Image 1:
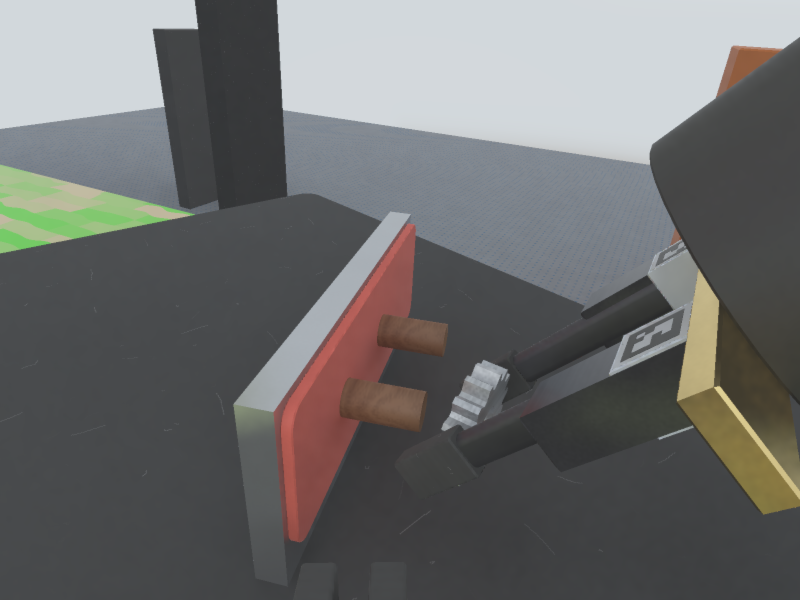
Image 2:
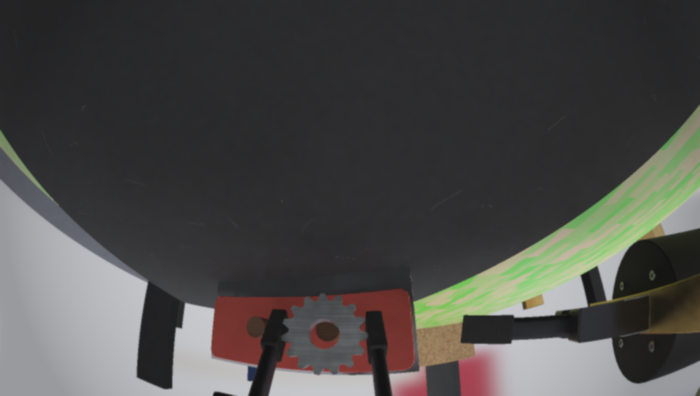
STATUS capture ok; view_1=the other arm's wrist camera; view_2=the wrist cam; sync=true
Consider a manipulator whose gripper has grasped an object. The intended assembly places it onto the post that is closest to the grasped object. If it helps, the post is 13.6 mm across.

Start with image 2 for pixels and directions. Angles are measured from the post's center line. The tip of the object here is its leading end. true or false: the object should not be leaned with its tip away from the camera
true
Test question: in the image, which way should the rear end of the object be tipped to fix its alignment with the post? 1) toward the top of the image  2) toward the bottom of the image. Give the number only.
2
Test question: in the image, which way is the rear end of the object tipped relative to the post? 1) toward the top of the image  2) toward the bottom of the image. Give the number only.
1
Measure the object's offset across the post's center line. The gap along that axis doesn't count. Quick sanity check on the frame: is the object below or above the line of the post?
Below
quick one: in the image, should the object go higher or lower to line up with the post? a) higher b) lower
a
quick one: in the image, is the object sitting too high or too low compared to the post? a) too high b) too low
b
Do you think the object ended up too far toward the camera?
Yes
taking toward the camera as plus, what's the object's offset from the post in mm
+4 mm
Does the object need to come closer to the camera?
No.
